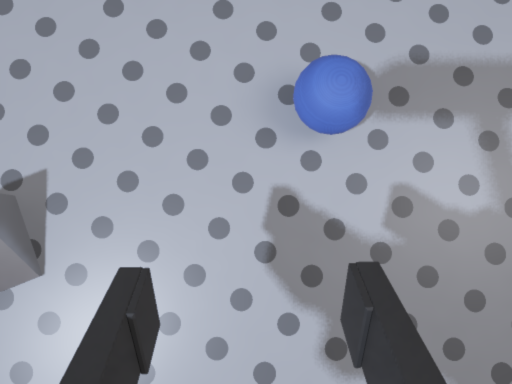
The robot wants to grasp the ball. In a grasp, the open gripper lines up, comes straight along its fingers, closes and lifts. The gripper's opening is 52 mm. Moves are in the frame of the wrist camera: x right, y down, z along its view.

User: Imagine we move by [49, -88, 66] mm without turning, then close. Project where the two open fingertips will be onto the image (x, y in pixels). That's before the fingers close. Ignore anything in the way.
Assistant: [302, 60] and [415, 59]

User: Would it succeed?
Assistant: No
